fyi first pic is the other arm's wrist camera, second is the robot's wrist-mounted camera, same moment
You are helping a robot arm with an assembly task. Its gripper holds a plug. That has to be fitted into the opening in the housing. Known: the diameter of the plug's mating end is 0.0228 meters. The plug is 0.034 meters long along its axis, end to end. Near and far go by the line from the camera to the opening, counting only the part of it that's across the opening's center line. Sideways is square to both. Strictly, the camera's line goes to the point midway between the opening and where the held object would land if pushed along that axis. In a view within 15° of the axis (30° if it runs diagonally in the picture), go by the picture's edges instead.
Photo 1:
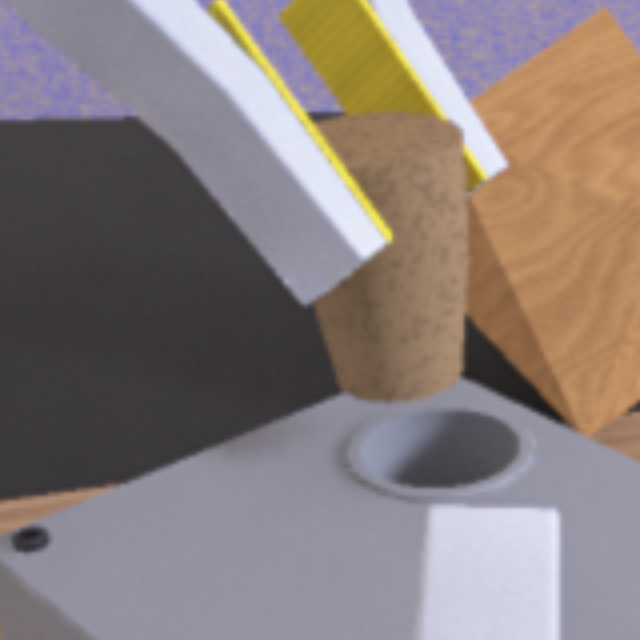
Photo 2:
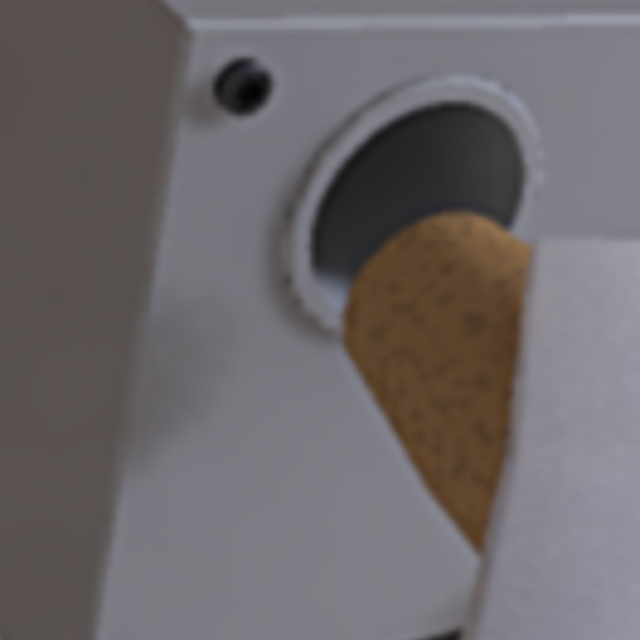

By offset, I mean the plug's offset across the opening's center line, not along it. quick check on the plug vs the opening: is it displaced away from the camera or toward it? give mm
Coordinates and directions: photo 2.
toward the camera, 3.1 mm
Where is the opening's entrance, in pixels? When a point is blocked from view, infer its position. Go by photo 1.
[440, 447]
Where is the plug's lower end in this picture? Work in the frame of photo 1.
[400, 375]
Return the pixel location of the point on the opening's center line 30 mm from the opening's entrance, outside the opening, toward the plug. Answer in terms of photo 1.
[427, 252]
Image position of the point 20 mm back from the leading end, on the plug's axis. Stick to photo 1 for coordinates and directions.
[384, 241]
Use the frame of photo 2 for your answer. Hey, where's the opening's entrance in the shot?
[421, 215]
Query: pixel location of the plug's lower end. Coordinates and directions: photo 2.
[429, 299]
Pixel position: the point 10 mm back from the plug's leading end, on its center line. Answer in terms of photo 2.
[491, 361]
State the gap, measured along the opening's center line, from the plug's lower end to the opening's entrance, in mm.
10.5 mm
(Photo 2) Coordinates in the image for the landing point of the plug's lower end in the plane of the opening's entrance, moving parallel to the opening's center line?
[366, 239]
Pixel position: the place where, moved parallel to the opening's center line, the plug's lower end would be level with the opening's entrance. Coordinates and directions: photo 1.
[405, 439]
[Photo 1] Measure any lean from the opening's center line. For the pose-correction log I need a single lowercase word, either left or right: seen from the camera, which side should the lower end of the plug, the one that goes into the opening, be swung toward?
left
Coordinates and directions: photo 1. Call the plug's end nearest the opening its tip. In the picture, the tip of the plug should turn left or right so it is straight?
left
